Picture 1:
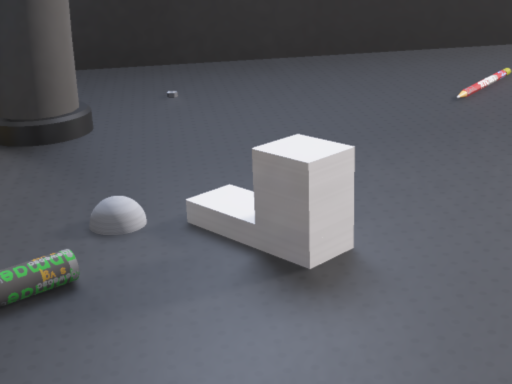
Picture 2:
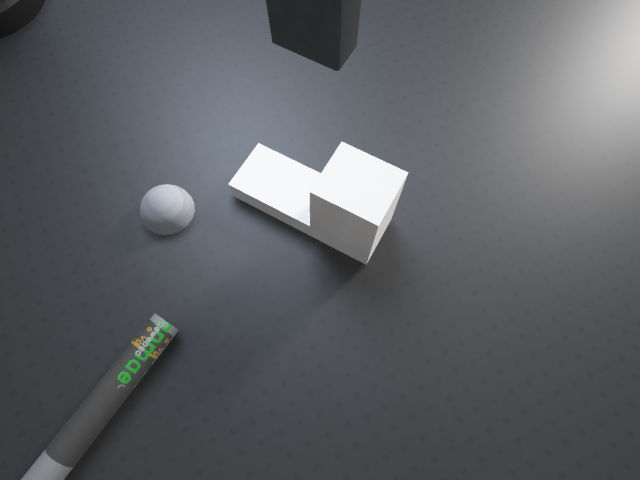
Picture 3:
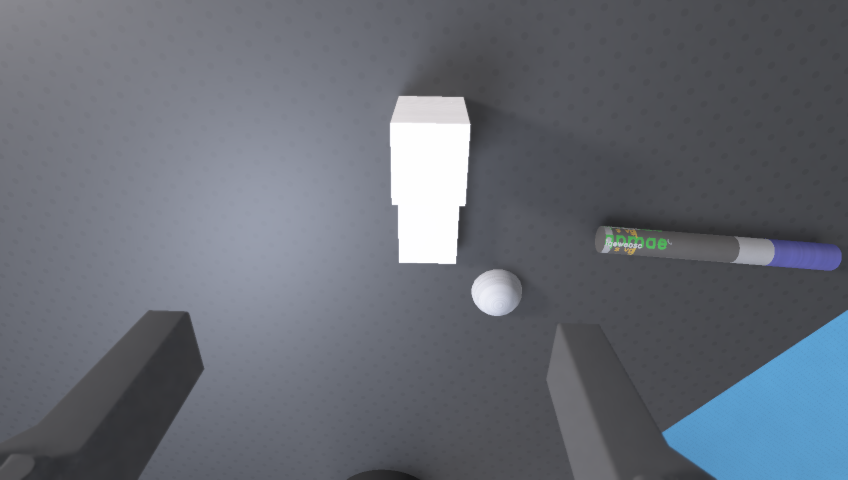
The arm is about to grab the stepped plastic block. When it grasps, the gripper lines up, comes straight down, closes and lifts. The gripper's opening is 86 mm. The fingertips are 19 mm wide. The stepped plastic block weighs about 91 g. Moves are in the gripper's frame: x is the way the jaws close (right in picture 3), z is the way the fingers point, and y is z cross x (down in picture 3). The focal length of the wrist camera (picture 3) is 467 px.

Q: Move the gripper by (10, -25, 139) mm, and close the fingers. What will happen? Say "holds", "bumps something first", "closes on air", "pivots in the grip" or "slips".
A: holds

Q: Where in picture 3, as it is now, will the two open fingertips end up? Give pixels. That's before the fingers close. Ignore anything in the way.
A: (336, 106) and (516, 111)

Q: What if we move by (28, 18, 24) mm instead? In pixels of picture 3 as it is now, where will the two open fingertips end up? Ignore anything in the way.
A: (336, 338) and (617, 347)

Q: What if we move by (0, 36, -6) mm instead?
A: (215, 458) and (535, 468)

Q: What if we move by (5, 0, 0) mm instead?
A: (217, 342) and (572, 353)

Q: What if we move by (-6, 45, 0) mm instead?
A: (210, 462) and (507, 472)

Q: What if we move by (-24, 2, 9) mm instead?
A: (123, 321) and (452, 331)

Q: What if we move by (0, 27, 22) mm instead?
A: (246, 361) and (522, 370)

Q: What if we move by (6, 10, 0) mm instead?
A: (229, 372) and (570, 383)
